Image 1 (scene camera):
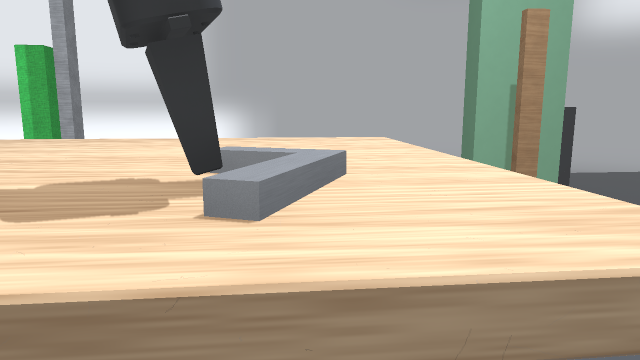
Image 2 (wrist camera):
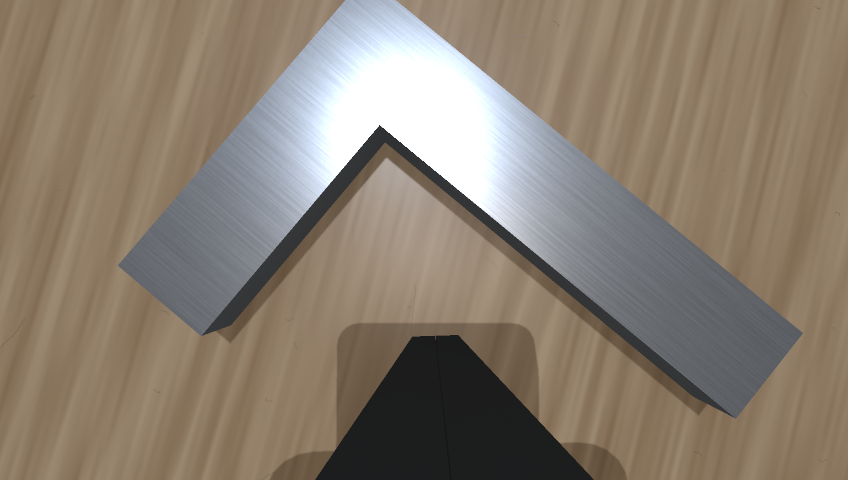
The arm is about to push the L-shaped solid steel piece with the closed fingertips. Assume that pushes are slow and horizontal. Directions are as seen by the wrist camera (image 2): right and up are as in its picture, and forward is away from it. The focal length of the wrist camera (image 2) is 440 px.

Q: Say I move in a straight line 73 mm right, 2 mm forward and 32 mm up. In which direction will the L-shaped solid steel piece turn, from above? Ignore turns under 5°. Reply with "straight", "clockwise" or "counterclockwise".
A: counterclockwise
